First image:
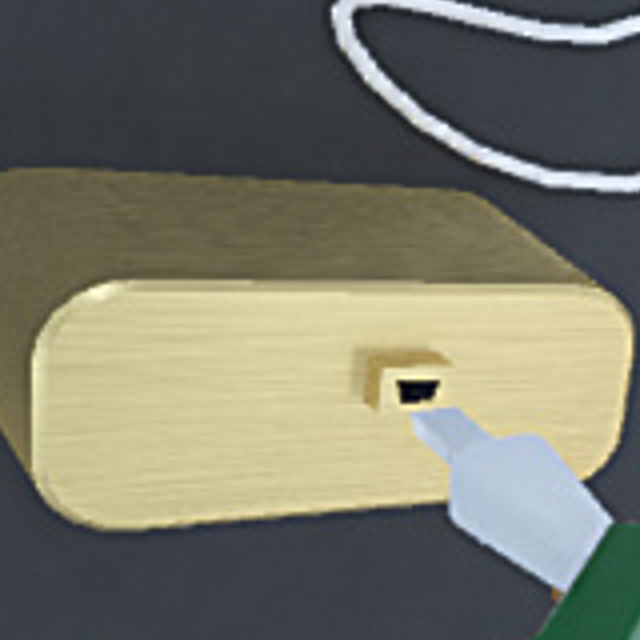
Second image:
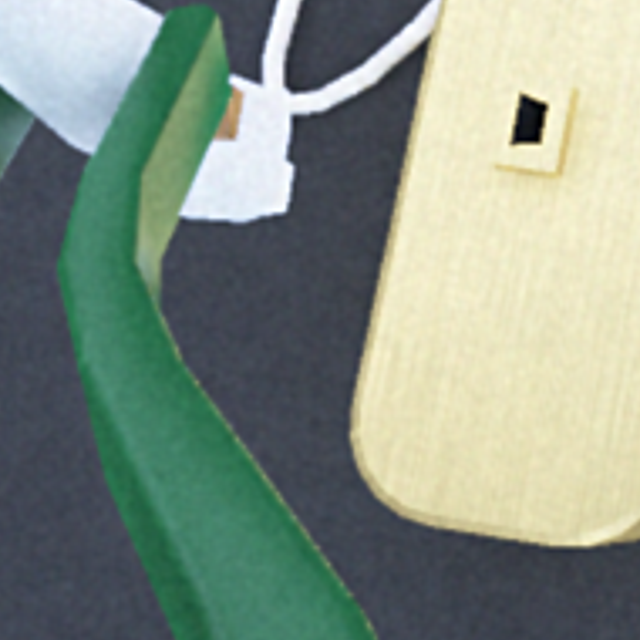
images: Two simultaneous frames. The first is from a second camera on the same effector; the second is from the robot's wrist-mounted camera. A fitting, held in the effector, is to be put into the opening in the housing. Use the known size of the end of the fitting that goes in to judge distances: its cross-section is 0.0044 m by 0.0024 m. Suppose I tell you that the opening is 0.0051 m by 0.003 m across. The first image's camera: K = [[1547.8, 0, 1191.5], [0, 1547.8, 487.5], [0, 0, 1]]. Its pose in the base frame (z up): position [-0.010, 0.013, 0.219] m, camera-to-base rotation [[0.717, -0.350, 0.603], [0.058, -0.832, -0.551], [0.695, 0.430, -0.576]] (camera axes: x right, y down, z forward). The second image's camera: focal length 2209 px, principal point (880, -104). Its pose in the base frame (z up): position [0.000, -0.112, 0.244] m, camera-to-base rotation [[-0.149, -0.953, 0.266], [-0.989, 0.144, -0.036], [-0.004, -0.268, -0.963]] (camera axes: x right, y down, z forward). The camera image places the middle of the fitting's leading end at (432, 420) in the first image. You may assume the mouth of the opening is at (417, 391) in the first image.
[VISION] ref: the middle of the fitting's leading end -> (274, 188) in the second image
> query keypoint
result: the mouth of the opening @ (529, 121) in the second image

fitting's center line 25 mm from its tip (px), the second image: (173, 119)
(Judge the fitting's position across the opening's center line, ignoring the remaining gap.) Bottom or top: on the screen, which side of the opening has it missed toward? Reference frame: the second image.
bottom
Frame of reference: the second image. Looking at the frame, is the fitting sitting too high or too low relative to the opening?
Too low
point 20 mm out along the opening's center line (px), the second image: (491, 80)
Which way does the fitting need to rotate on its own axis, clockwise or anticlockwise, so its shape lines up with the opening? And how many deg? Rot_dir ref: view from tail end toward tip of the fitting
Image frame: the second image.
4° clockwise
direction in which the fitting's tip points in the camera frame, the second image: [0.00, 0.31, 0.95]
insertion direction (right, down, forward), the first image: [-0.69, -0.43, 0.58]
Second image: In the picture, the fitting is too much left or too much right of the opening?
Too much left
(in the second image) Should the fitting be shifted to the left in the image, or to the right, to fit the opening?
It should be shifted to the right.
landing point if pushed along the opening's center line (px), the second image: (373, 240)
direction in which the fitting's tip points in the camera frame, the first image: [-0.72, -0.42, 0.55]
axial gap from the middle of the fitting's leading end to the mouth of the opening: 33 mm
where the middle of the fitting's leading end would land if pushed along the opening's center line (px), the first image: (307, 297)
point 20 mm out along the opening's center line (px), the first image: (490, 462)
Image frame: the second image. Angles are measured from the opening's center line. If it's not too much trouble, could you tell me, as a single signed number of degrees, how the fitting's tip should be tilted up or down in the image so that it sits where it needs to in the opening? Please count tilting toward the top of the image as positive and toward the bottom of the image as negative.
+2°
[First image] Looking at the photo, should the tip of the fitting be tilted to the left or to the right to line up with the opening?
To the right.
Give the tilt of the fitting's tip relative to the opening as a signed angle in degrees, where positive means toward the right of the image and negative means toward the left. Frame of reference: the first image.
-2°
